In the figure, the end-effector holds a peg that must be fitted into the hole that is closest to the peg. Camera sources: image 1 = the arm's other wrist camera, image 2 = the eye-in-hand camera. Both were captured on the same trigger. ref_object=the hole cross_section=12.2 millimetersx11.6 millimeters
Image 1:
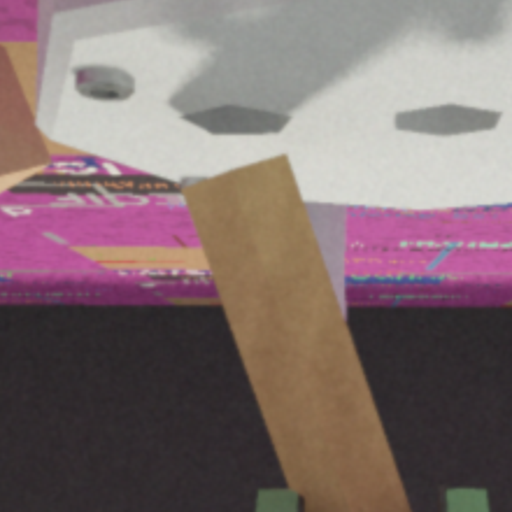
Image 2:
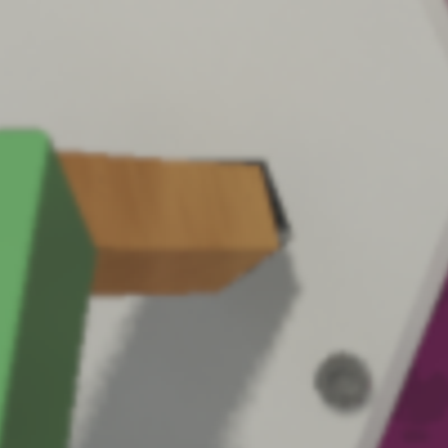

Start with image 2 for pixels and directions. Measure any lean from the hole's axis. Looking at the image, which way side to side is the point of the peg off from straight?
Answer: Right

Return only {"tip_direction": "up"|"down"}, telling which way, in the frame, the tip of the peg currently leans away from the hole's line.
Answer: {"tip_direction": "down"}
